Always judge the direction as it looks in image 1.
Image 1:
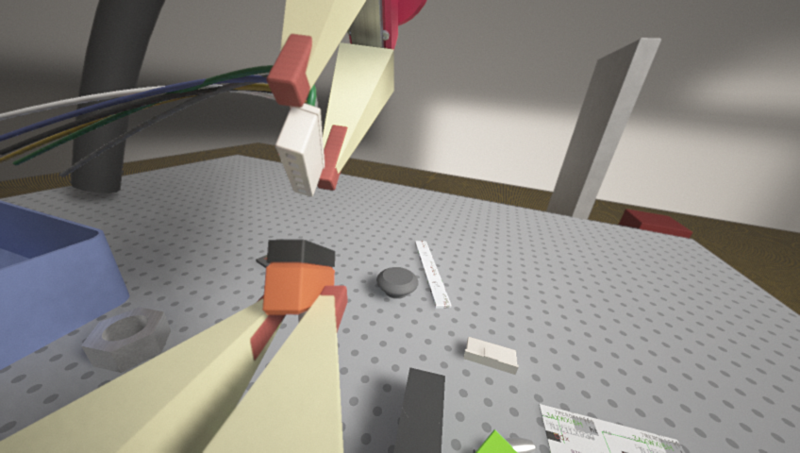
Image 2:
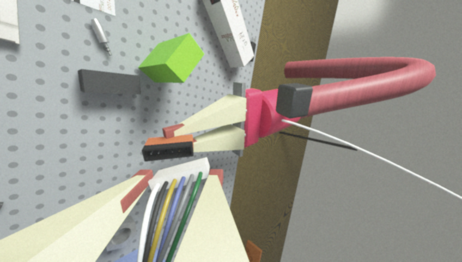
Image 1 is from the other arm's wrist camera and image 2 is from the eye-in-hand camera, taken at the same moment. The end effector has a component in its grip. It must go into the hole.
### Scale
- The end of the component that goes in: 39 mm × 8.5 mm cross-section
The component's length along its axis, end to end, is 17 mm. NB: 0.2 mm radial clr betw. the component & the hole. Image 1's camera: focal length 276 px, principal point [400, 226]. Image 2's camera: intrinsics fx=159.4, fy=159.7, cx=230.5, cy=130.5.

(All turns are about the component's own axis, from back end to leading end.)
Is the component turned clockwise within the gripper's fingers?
Yes
